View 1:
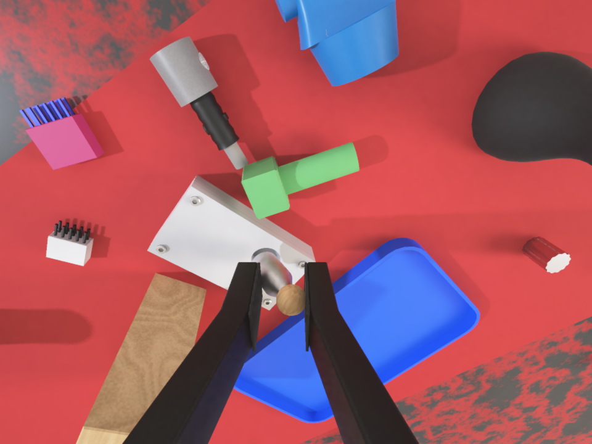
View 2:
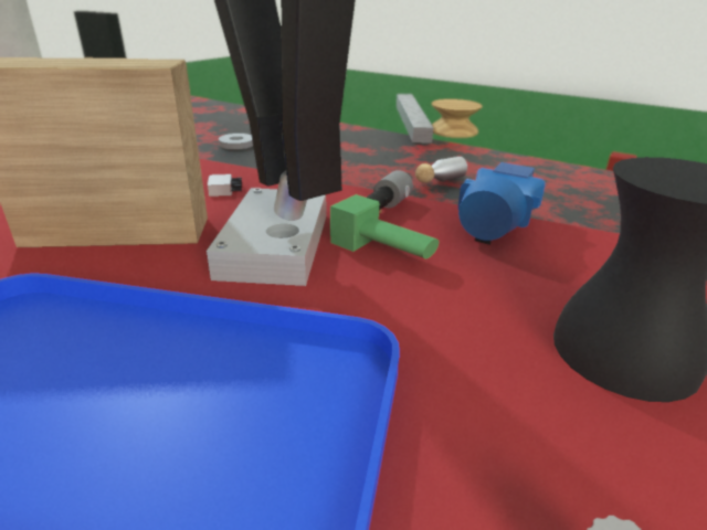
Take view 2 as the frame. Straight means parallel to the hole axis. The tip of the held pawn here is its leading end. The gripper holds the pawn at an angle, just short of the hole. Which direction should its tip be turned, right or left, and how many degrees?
Right, 13.1 degrees
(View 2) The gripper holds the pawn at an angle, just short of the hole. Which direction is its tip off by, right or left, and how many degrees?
Left, 13.1 degrees
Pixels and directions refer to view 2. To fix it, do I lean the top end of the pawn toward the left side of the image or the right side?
Left side
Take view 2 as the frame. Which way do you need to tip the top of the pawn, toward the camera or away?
away
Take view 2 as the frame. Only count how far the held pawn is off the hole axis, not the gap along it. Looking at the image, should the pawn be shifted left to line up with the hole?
Yes
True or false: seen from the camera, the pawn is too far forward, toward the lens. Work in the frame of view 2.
False
